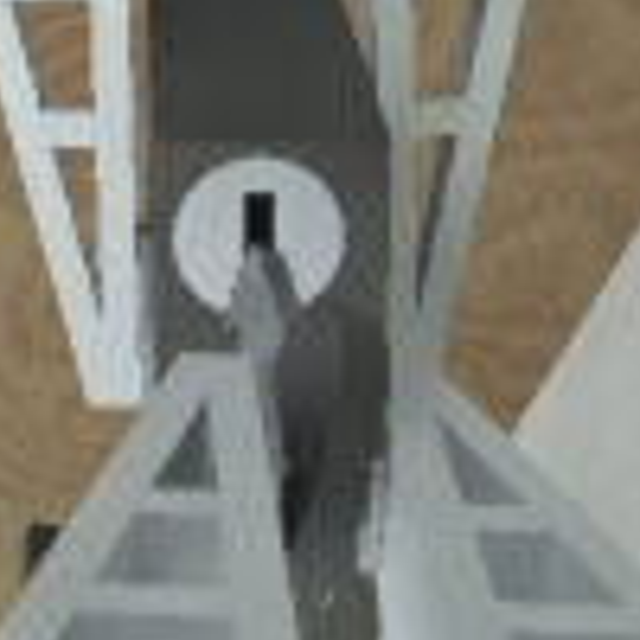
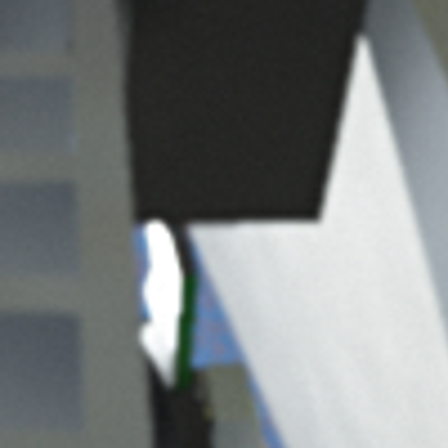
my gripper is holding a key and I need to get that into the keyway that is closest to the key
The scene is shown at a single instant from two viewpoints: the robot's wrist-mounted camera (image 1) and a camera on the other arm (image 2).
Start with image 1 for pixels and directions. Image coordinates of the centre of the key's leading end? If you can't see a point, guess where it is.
(249, 280)

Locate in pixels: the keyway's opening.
(258, 238)

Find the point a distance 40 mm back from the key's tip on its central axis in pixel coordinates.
(315, 510)

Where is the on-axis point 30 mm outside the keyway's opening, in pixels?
(283, 386)

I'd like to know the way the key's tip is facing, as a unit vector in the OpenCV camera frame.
[-0.03, -0.33, 0.94]

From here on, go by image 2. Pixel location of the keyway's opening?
(196, 159)

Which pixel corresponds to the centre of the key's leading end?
(174, 228)

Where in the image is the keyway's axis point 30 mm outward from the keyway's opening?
(170, 346)

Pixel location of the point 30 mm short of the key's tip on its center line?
(164, 399)

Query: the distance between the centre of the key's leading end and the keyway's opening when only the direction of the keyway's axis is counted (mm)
10 mm

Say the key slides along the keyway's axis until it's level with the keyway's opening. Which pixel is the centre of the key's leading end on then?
(183, 160)

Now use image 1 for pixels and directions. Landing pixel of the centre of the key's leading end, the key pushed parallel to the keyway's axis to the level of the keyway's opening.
(243, 236)

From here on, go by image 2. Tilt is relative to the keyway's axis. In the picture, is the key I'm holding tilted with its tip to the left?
Yes

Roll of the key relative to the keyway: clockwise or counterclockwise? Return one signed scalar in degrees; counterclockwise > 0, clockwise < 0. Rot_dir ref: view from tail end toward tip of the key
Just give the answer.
-19

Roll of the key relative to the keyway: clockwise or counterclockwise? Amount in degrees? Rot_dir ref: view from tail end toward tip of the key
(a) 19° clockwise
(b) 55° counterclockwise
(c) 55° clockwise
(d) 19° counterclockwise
a

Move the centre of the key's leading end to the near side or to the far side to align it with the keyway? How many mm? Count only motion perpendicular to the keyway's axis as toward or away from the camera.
0 mm

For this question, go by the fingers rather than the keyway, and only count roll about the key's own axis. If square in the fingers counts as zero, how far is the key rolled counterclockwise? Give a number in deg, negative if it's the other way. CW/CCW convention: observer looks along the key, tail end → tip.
-14
